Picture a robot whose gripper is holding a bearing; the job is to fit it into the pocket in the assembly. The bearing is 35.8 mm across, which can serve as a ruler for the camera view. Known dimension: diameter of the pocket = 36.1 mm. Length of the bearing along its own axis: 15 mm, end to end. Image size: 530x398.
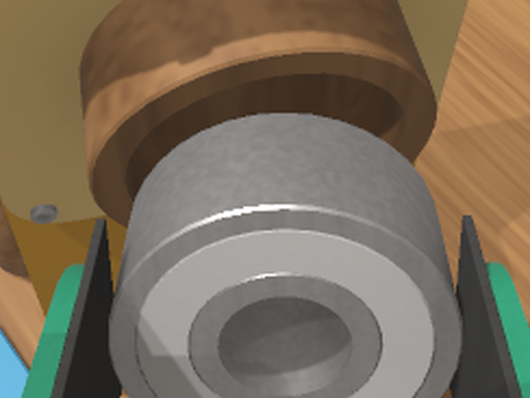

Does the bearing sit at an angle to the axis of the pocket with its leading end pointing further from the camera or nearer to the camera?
Further

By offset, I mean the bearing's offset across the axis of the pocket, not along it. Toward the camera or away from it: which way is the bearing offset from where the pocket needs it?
Toward

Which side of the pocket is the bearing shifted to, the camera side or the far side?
The camera side, 3 mm.
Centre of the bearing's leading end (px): (284, 242)
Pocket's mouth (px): (268, 158)
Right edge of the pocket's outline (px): (405, 123)
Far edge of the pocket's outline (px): (282, 219)
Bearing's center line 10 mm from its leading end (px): (284, 311)
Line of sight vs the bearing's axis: 43°
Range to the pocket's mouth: 12.2 cm
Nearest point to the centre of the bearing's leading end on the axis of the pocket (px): (290, 250)
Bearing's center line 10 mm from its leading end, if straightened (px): (304, 330)
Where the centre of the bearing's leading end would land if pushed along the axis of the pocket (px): (262, 148)
